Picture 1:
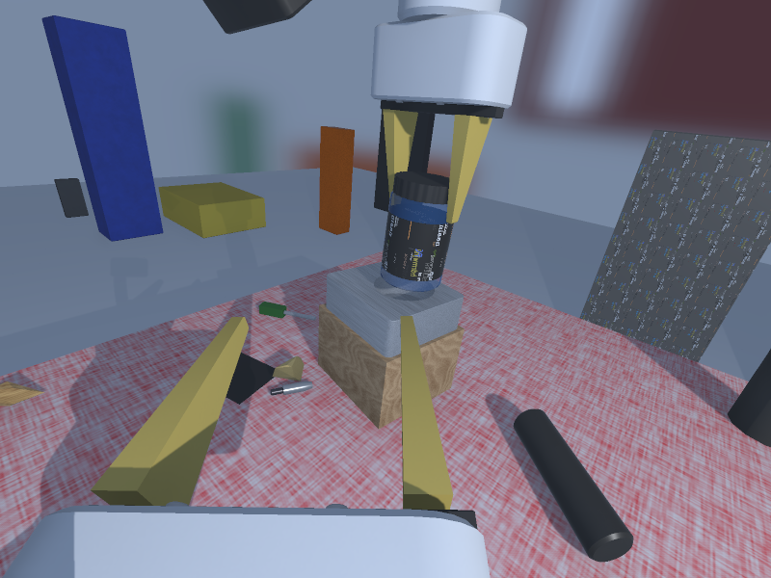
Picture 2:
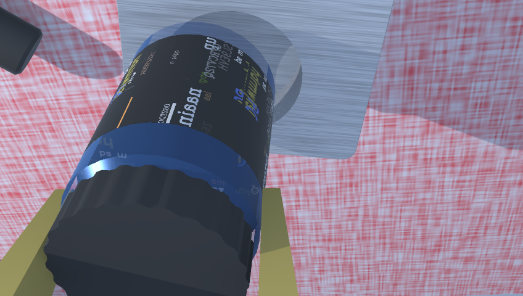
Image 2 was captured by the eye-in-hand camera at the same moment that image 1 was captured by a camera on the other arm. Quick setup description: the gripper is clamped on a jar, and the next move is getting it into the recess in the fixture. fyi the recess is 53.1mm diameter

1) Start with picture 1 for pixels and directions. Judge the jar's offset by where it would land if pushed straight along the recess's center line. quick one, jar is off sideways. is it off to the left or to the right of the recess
to the right

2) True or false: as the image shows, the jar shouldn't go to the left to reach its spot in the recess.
False

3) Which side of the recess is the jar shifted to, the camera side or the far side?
The camera side, 8.5 mm.

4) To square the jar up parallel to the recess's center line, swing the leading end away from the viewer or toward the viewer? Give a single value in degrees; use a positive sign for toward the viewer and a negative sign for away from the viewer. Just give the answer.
1.5

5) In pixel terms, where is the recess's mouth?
(404, 286)

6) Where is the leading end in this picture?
(410, 278)

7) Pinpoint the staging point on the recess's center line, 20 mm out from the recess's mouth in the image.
(407, 264)

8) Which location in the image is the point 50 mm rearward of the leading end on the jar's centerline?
(420, 220)

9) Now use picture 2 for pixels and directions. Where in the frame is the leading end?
(203, 85)

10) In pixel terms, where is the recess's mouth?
(231, 77)

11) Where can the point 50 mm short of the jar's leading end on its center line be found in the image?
(174, 183)

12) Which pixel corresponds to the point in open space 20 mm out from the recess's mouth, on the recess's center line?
(226, 108)

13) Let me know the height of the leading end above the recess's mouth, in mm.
12.0 mm

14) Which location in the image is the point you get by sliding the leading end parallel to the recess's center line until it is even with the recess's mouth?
(207, 67)

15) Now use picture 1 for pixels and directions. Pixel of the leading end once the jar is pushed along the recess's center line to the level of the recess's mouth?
(408, 291)
